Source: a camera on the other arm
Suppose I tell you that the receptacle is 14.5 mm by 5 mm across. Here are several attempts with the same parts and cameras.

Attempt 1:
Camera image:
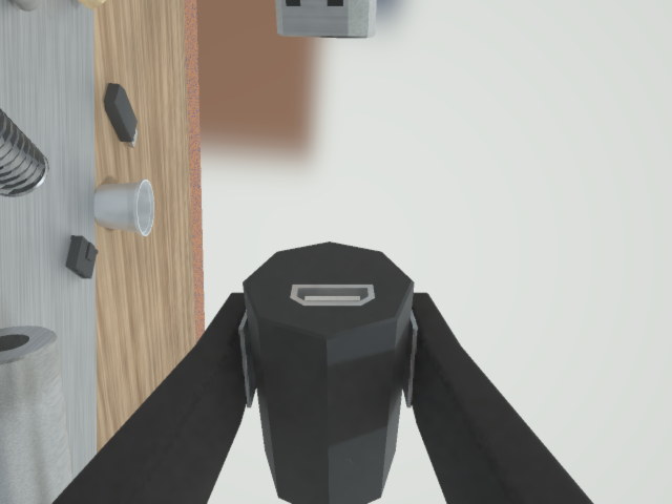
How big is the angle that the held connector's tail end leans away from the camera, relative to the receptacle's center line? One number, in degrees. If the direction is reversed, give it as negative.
-2

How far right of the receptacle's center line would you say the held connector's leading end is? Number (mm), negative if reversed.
-1.3

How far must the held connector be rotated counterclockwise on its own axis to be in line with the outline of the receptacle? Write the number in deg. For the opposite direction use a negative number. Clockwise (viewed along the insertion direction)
25
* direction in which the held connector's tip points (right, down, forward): [0.00, 0.85, 0.52]

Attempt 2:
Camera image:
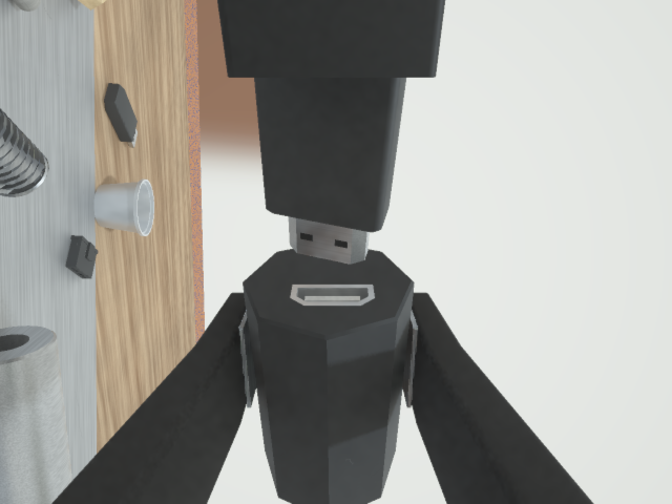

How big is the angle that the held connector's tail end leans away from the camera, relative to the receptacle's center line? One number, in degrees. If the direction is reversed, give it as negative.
-10

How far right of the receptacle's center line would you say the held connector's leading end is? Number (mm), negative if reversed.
-1.0

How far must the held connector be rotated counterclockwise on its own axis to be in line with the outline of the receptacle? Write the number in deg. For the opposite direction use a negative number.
16
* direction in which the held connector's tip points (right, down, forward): [-0.03, 0.78, 0.63]

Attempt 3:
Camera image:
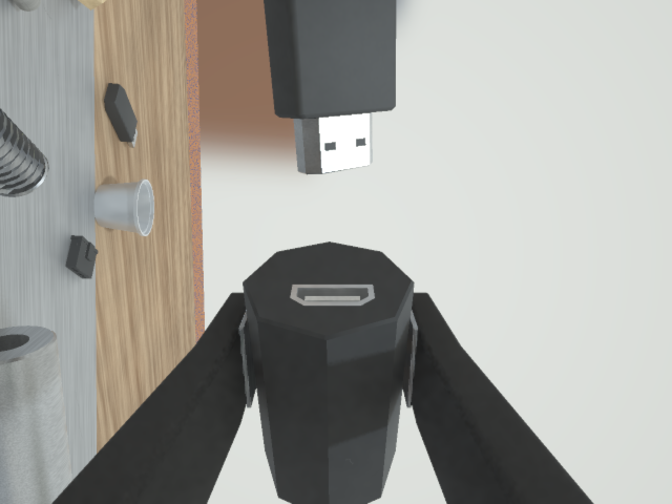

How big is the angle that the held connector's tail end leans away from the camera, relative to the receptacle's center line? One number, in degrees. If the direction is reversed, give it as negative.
7

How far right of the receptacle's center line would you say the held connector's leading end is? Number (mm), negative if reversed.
1.3

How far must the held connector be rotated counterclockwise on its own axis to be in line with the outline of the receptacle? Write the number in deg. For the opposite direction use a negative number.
-34
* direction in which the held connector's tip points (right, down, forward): [0.05, 0.93, 0.37]

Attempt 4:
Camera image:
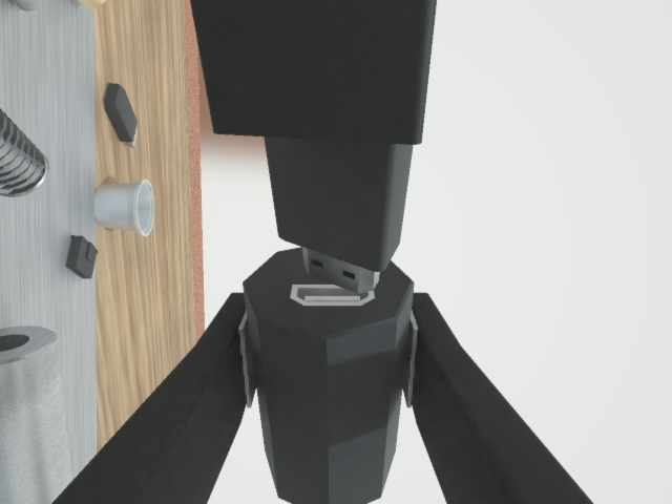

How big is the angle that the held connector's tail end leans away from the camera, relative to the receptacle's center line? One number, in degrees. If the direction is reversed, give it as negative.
-15

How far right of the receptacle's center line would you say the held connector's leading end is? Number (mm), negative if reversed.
1.2

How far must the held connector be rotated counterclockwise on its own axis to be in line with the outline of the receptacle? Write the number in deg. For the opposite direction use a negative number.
27
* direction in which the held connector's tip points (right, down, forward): [0.01, 0.72, 0.70]

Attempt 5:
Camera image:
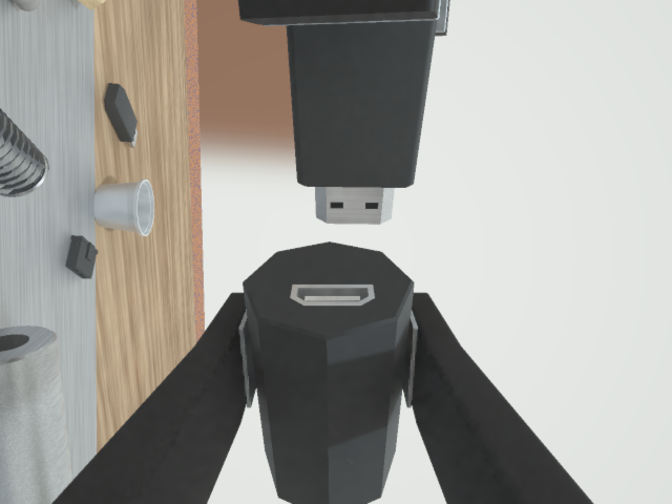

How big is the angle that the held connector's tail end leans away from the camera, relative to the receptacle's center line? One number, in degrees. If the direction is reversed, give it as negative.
-11

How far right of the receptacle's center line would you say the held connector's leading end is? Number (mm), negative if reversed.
3.9

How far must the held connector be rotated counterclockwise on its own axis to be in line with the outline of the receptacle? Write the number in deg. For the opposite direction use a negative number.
1
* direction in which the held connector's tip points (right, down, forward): [0.00, 0.76, 0.65]

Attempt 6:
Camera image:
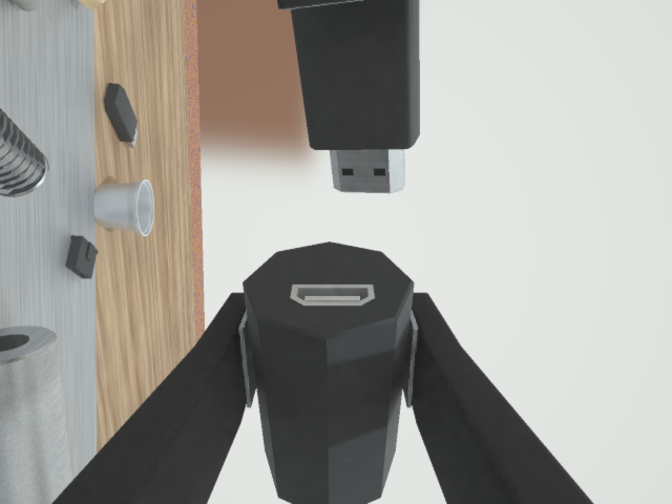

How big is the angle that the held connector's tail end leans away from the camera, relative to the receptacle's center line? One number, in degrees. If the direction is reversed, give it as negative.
-1

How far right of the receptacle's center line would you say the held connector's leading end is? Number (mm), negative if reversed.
6.7

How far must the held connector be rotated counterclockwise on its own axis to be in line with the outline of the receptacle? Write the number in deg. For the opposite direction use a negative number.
19
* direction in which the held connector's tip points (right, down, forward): [0.11, 0.86, 0.50]

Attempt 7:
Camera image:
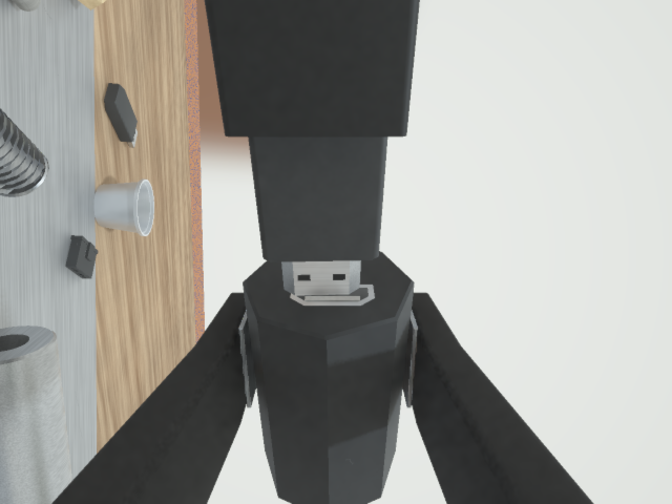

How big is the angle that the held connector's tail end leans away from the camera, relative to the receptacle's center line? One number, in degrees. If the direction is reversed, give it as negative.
-6

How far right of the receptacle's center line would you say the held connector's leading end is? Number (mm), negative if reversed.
-2.0

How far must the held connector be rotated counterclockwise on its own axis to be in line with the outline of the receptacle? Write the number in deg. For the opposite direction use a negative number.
-2
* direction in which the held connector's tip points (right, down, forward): [0.00, 0.82, 0.57]
